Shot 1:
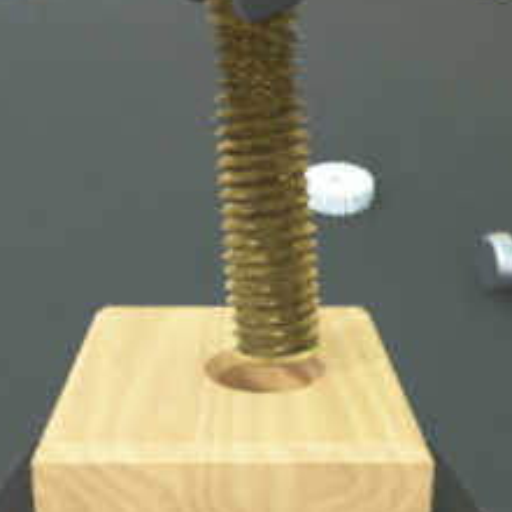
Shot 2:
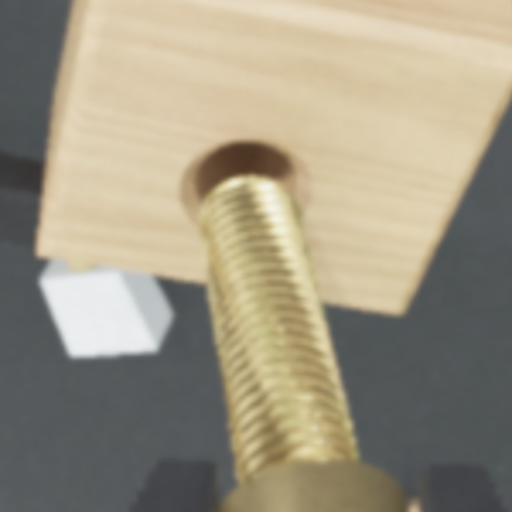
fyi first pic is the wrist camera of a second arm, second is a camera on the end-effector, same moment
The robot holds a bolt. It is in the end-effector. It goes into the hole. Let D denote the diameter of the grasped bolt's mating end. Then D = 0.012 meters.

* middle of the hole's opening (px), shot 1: (264, 368)
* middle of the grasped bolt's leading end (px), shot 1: (276, 351)
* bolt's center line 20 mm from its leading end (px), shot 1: (266, 197)
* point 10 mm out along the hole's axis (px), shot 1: (265, 294)
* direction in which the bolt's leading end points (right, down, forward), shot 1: [0.08, 0.97, 0.25]
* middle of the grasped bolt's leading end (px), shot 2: (247, 214)
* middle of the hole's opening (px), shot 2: (246, 192)
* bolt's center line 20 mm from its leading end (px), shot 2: (270, 330)
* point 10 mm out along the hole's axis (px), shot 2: (249, 250)
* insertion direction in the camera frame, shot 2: [-0.07, -0.72, 0.70]
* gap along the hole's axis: 2.1 mm
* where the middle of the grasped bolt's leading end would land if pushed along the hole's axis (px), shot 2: (247, 202)
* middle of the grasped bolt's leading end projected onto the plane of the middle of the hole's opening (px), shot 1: (276, 366)
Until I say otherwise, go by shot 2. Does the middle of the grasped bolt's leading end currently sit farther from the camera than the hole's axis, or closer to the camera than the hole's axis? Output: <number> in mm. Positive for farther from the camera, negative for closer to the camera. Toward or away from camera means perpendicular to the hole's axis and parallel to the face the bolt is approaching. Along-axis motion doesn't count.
1.7
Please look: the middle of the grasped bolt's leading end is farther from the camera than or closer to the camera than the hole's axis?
farther
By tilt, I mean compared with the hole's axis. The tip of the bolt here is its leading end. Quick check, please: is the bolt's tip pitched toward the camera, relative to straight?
No
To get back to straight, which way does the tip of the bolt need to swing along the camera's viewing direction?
Toward the camera
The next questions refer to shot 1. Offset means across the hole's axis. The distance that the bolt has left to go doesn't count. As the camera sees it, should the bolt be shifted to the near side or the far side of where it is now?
the near side
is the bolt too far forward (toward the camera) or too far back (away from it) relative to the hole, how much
too far back, 0.6 mm
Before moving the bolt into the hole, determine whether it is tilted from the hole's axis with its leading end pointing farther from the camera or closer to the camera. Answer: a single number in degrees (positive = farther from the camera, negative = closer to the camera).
-4
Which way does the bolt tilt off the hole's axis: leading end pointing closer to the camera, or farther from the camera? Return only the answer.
closer
